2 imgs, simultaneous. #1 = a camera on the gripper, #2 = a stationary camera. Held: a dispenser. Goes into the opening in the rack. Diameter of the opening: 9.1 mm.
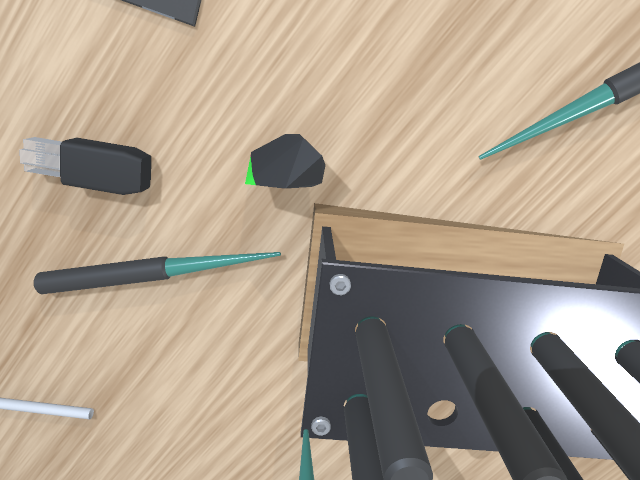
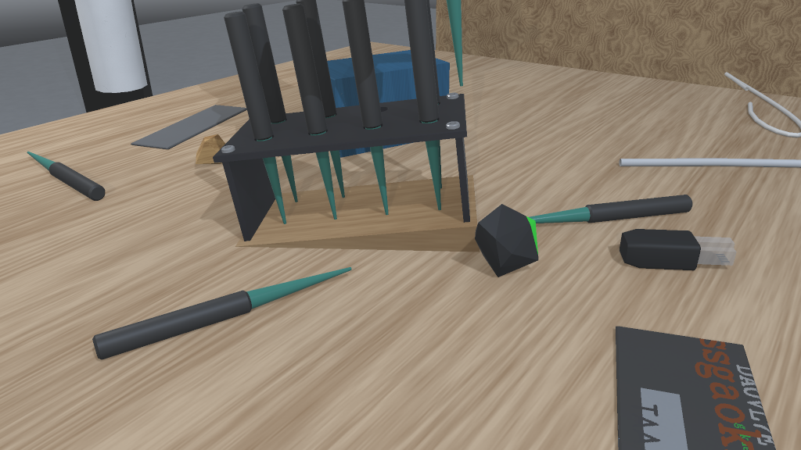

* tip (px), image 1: [306, 431]
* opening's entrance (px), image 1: [442, 413]
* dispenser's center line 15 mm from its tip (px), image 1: [306, 469]
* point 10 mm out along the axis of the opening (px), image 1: [452, 436]
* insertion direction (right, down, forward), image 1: [-0.03, -0.32, 0.95]
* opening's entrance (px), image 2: [378, 109]
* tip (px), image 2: [461, 86]
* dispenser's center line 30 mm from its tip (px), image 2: [455, 21]
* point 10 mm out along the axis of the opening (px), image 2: [375, 89]
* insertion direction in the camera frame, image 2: [0.13, 0.89, 0.44]
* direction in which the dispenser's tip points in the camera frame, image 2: [0.13, 0.87, 0.48]
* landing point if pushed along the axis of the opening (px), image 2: [462, 97]
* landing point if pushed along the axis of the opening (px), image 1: [305, 418]
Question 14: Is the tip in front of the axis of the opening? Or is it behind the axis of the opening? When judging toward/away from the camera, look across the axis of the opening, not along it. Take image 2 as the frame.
behind
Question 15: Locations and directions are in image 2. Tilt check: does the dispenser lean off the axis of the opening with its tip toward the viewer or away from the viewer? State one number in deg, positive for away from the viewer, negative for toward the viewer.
2
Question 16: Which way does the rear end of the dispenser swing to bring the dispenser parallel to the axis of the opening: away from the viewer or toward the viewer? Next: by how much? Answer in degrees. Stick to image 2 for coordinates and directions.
away, 2°
